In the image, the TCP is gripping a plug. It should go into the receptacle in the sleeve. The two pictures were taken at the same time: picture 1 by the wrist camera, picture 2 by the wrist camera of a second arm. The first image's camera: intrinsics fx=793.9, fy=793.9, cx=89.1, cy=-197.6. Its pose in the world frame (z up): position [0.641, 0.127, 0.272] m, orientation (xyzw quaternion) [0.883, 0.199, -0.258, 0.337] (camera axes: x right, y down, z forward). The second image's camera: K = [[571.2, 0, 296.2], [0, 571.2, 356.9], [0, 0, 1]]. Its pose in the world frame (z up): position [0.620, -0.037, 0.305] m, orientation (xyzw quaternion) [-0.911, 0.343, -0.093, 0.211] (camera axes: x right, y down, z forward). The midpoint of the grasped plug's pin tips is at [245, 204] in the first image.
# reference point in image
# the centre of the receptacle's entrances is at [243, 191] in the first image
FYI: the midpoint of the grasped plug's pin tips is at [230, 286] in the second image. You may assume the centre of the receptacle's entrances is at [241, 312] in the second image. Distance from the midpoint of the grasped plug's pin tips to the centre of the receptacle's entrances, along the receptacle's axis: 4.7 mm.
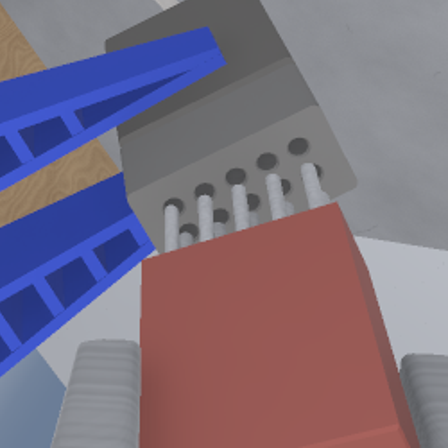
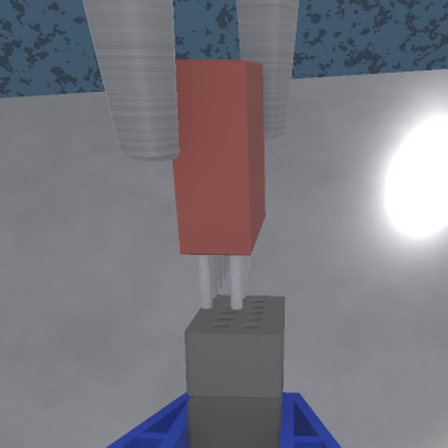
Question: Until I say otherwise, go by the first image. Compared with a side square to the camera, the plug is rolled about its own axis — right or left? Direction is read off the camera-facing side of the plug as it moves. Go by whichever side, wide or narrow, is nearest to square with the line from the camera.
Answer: Left
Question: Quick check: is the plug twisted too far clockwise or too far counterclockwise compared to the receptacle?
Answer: clockwise
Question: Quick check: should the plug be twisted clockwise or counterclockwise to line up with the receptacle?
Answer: counterclockwise
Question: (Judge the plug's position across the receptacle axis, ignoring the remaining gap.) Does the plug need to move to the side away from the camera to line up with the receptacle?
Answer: Yes
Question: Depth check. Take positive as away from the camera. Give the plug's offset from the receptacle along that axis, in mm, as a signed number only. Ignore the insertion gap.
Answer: -2.0
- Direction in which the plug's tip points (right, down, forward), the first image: [0.09, -0.28, 0.96]
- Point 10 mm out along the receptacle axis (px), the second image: [241, 258]
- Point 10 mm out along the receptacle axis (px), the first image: [261, 243]
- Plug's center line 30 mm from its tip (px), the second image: [222, 110]
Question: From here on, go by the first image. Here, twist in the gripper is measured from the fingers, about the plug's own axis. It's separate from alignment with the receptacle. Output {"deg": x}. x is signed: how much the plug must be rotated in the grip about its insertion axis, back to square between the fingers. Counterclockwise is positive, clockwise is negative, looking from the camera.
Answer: {"deg": -23}
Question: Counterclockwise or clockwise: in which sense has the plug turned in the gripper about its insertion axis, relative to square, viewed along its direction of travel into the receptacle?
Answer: Counterclockwise
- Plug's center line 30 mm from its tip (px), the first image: [274, 423]
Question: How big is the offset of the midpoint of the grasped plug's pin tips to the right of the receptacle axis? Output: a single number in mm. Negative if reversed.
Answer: -0.3
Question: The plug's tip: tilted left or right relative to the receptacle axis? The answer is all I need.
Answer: Right
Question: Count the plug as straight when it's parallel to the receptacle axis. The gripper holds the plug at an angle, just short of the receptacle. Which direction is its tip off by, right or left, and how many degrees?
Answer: Right, 9 degrees
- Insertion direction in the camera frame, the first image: [-0.06, -0.23, 0.97]
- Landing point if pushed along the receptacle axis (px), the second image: [230, 311]
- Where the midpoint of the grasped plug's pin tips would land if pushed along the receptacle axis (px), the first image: [237, 180]
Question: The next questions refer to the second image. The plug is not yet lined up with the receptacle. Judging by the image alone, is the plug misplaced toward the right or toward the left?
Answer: Toward the left
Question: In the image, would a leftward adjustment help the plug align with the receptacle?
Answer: No
